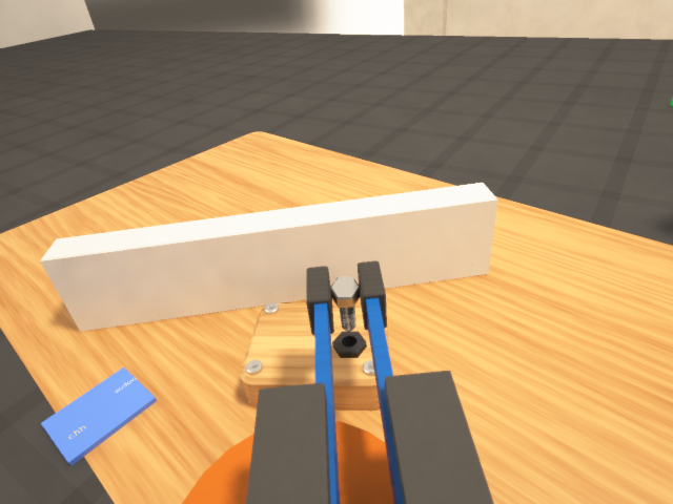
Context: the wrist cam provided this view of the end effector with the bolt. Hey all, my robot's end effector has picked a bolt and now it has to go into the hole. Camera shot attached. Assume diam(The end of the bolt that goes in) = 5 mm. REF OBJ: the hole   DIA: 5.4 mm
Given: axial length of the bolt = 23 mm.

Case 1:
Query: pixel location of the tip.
(348, 324)

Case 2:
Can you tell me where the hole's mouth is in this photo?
(349, 341)

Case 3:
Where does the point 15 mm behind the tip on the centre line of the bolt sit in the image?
(346, 301)

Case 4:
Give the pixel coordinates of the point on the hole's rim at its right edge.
(356, 340)

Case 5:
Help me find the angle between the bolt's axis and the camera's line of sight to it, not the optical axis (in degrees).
29

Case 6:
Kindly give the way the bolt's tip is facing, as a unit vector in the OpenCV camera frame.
[0.07, 0.61, 0.79]

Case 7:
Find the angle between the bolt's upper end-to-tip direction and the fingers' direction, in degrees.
72

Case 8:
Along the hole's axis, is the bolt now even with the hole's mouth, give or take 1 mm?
No

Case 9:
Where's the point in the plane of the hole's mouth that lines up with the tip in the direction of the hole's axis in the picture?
(351, 350)

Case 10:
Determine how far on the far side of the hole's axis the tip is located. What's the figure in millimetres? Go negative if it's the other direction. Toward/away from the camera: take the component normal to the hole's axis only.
-4.5

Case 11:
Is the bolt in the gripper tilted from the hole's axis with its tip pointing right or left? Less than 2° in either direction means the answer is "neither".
neither

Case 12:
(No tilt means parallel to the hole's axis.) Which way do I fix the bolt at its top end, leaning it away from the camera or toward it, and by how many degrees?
Away from the camera, 18°

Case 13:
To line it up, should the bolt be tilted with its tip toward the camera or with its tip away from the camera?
Tilt it 18° with its tip toward the camera.

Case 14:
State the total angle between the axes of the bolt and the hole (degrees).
18
